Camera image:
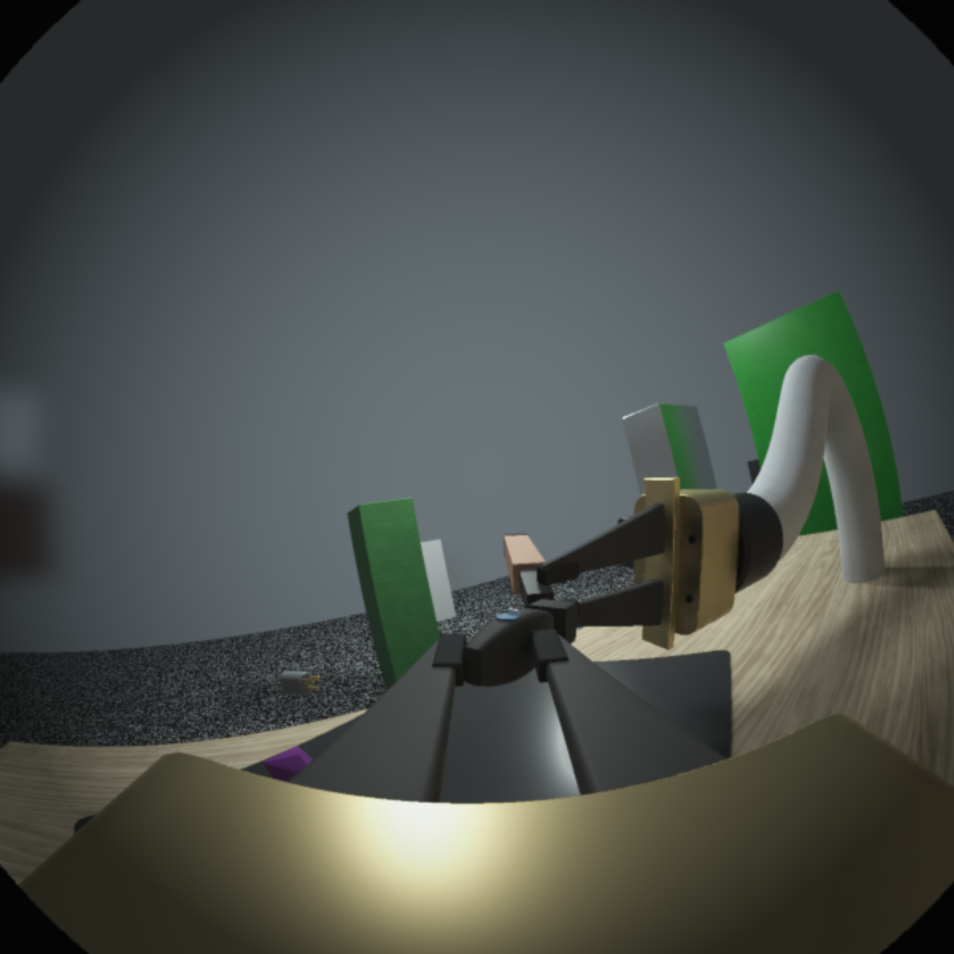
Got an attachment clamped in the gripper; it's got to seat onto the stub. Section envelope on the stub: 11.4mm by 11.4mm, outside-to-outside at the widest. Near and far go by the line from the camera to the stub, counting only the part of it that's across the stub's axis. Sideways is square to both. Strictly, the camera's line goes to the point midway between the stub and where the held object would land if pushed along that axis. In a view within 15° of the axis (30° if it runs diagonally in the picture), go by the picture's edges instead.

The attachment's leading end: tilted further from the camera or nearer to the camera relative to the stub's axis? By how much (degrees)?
21 degrees further
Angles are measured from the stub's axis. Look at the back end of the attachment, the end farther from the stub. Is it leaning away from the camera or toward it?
Toward it
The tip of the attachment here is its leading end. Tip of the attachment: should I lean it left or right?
Left.
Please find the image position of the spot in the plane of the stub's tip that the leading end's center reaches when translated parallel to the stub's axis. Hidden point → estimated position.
[550, 604]
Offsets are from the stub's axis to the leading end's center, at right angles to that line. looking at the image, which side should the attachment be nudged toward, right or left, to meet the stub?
left
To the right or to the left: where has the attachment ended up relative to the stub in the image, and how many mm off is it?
To the right, 3.8 mm
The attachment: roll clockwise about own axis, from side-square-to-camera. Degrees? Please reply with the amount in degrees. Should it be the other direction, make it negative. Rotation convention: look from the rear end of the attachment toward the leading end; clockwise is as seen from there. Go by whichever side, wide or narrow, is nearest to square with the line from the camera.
35
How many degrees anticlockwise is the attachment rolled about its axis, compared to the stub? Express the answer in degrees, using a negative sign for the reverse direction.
-1
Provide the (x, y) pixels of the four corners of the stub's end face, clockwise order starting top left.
[527, 594], [554, 592], [554, 616], [528, 618]
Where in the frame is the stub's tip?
[541, 605]
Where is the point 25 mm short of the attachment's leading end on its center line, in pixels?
[526, 638]
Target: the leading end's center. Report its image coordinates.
[558, 620]
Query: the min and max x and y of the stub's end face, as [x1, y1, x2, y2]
[527, 592, 554, 618]
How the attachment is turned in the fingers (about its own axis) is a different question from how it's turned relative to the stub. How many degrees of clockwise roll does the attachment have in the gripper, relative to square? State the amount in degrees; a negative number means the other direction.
3
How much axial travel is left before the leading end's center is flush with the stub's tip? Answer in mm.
18.3 mm
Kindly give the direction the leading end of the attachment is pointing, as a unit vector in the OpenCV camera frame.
[0.57, 0.09, 0.82]
